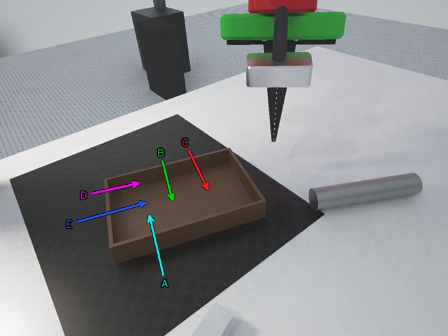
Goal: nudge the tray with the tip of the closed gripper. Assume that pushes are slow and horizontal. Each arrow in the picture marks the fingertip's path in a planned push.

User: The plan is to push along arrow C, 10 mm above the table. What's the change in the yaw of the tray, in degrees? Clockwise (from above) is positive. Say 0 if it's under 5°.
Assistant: 24
